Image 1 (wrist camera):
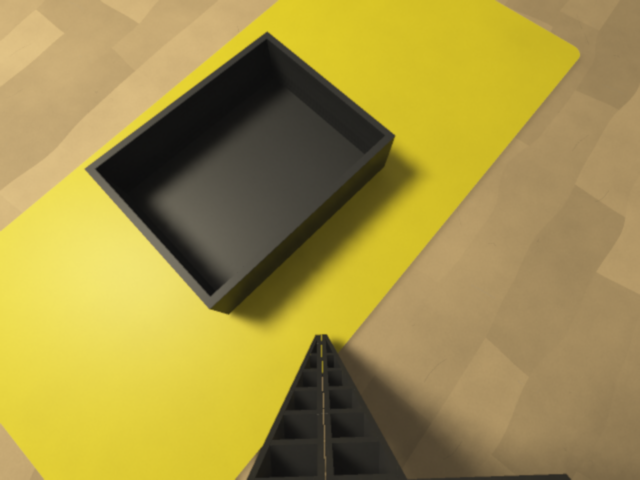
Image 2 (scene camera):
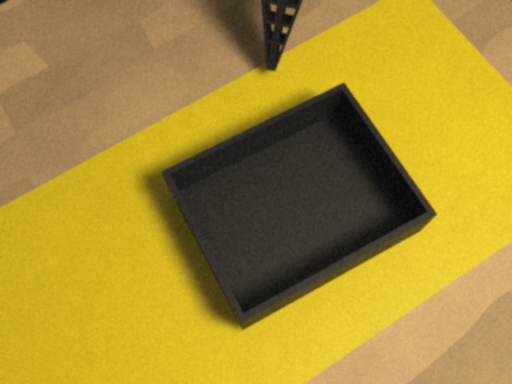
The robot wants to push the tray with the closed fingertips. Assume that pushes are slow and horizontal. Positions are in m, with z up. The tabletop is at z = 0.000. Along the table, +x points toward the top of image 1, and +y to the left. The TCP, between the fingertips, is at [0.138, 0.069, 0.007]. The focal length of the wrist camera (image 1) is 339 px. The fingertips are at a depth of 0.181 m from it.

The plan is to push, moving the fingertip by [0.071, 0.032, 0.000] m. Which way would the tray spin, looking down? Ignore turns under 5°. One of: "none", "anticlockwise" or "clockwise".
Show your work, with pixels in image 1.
The push goes from [321, 346] to [267, 221].
In image 1, it goes mostly up.
The center of mass is at [250, 172].
The push's line passes through the center of mass.
Pushing up, through the center of mass, slides it with almost no turn.
Answer: none

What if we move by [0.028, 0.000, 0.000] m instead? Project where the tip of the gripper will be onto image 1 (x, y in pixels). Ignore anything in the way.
[321, 294]

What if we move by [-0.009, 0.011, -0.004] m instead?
[300, 364]
